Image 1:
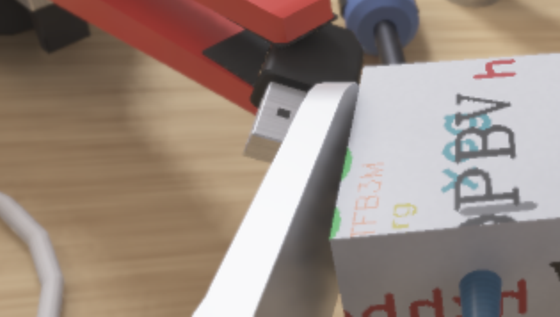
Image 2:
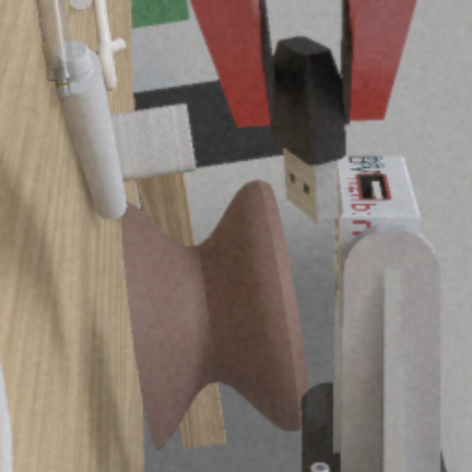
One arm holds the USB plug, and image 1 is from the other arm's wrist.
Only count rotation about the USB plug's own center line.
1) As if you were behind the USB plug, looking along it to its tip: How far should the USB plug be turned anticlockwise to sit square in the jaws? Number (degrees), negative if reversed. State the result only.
-28
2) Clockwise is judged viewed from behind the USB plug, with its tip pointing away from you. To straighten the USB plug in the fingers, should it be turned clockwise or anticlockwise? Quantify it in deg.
clockwise, 28°
